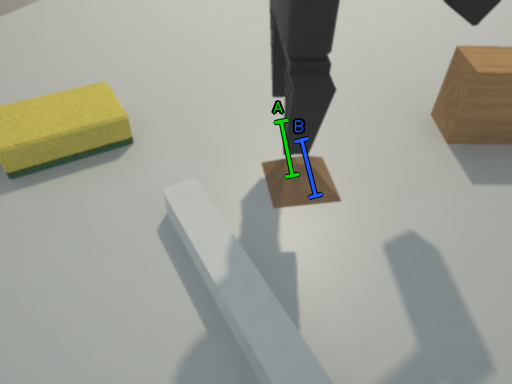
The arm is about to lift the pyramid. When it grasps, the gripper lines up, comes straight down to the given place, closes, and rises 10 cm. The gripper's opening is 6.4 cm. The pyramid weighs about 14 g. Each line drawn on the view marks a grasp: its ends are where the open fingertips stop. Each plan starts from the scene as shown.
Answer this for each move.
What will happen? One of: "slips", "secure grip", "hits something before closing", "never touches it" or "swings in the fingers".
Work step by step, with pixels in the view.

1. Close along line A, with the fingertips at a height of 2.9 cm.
Open fingertips: [281, 121] and [292, 175]
Way in: clear.
Between the pads: nothing. They close 0.8 cm short of it.
Answer: never touches it

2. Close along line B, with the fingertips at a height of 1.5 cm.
Open fingertips: [301, 140] and [315, 195]
Way in: clear.
The fingers overlap it by 0.7 cm from their tips.
They meet a corner or a slope.
That's too steep for friction to hold.
Answer: slips
